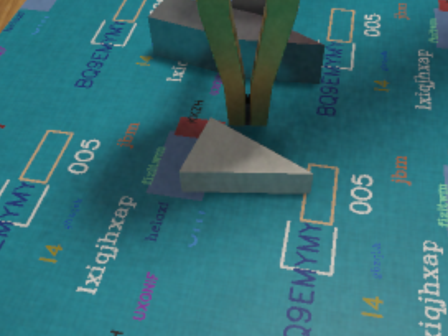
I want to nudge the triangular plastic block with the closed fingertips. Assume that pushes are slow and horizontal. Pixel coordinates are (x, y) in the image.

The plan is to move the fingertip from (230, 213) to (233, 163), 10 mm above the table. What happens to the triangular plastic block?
It slides along with almost no turn.

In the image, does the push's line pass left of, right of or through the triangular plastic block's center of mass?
Through it

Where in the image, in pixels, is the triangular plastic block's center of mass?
(233, 163)

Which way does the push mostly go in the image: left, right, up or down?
up
